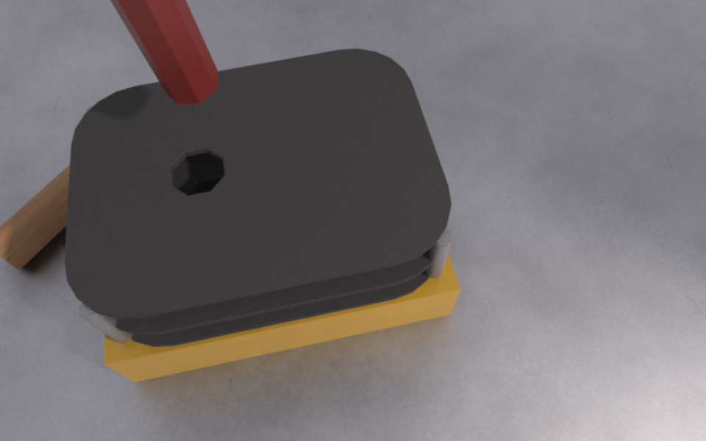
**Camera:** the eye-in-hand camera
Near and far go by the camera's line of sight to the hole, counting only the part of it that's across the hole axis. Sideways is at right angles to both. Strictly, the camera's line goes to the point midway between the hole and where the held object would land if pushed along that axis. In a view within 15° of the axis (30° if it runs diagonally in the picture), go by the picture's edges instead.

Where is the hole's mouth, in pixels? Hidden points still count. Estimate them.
x=196, y=170
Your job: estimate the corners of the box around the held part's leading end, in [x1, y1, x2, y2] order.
[167, 64, 218, 104]
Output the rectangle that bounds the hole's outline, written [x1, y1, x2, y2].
[170, 148, 223, 194]
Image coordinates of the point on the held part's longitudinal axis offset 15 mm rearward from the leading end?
x=169, y=39
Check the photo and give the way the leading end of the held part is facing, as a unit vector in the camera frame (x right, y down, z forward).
[0.11, 0.47, 0.87]
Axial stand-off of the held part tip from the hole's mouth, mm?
24.9 mm
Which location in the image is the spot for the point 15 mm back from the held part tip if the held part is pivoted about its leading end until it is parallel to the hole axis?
x=174, y=38
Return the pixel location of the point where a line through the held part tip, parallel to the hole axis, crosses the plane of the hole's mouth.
x=217, y=143
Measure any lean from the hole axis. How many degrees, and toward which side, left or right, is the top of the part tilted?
4.0 degrees, left
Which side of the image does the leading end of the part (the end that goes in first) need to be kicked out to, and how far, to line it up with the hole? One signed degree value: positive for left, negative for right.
4.0°
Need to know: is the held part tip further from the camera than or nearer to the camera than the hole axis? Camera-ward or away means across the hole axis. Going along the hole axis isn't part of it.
Further
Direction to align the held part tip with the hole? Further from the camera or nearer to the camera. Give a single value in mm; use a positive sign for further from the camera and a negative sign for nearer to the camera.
-6.7
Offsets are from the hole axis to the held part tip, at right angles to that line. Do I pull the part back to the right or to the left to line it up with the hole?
left
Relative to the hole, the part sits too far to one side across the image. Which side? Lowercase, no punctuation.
right
